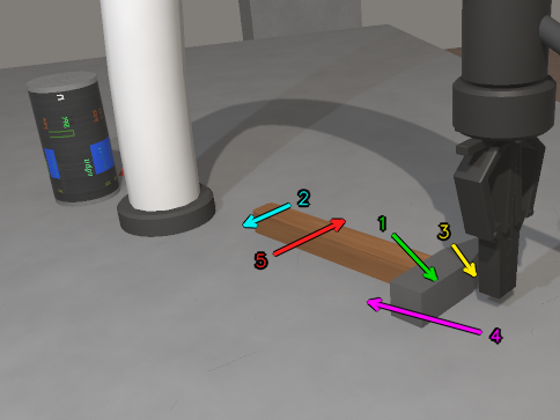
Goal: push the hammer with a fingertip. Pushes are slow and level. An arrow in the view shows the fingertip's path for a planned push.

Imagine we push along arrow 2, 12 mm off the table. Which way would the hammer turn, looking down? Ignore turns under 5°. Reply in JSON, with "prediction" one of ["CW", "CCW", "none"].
{"prediction": "CCW"}
